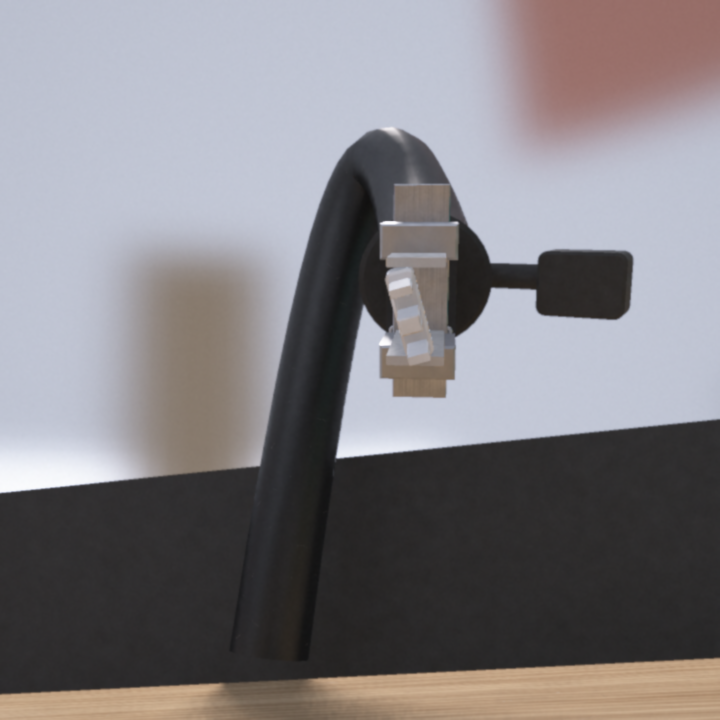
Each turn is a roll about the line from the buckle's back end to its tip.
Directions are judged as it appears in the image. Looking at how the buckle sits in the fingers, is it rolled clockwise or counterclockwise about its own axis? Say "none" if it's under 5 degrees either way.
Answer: Counterclockwise
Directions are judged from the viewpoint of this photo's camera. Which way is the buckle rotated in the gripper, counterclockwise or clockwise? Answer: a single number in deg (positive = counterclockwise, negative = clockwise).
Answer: 15
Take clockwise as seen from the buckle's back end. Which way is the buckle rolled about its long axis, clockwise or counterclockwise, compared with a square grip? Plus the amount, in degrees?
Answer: 15 degrees clockwise
